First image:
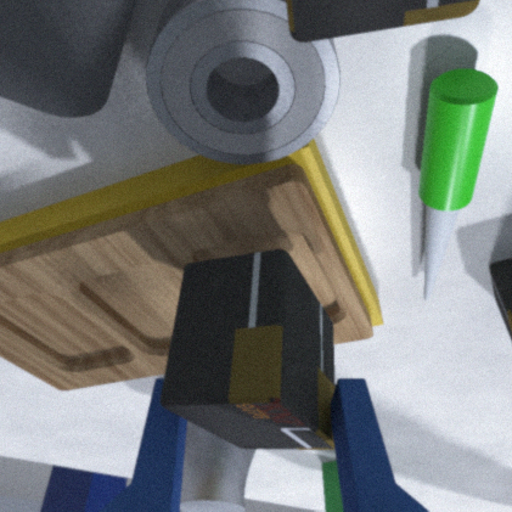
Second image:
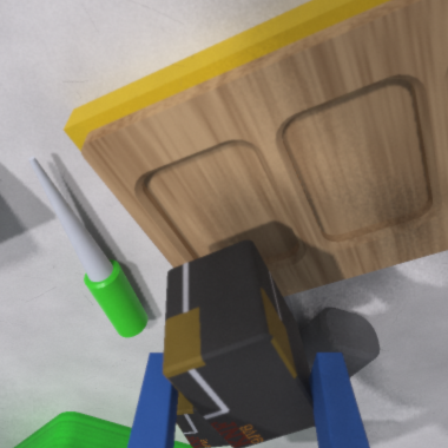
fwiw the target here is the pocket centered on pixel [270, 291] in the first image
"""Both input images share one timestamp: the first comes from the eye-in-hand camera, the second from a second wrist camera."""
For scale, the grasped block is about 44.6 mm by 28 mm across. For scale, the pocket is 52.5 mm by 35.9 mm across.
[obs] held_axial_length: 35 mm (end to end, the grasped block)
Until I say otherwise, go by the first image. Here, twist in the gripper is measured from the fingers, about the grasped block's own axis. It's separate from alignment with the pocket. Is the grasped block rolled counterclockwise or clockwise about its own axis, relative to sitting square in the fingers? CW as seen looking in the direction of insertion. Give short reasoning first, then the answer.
Across its leading end, its midline runs from (222,300) to (310,289)
Square in the fingers, that would run from (217,291) to (312,299)
So it's rolled about 24° counterclockwise
Answer: Counterclockwise
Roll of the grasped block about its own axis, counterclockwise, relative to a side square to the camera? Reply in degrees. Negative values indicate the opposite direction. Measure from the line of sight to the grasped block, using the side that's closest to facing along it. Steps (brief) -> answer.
Across its leading end, its midline runs from (222,300) to (310,289)
Square to the camera, that would run from (217,292) to (312,298)
So it's rolled about 23° counterclockwise
Answer: +23
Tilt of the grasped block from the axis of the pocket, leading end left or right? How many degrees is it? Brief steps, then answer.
Leading end at (264,295)
30 mm back along its center line: (257,408)
If it were straight, that would be at (265,404)
The difference has a component of 7.9 px left
At about 4.23 px/mm, that's 7.9 / 4.23 = 1.9 mm
Its back end leans asin(1.9 / 30) = 4° that way, so its leading end points right
Answer: 4° right
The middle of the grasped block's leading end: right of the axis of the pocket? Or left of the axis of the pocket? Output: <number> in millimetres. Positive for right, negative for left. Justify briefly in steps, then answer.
Leading end at (264,295), pocket at (270,291)
Gap along the axis ≈ 14.6 mm
Pushed straight in, it lands at (264,254)
Its miss has a component of 5.9 px left
Scale that way ≈ 3.18 px/mm
Offset = 5.9 / 3.18 = 1.9 mm
Answer: -1.9
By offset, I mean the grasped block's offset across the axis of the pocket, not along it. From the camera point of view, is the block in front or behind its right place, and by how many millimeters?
In front, 19.9 mm
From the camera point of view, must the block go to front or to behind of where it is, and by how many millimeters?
To behind, 19.9 mm
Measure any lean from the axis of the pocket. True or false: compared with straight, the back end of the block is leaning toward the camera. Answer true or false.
false
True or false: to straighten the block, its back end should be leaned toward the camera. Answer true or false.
true
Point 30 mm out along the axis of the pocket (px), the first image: (272,379)
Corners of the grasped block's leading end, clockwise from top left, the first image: (185,263), (283,247), (331,322), (250,330)
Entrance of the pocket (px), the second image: (226,223)
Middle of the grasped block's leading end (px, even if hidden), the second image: (236,299)
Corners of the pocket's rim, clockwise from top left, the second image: (133,183), (247,139), (304,257), (210,286)
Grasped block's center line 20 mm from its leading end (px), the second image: (243,351)
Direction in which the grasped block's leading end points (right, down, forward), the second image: [-0.09, -0.57, 0.82]
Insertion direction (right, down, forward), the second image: [-0.03, -0.66, 0.75]
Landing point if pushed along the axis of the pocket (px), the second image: (234,264)
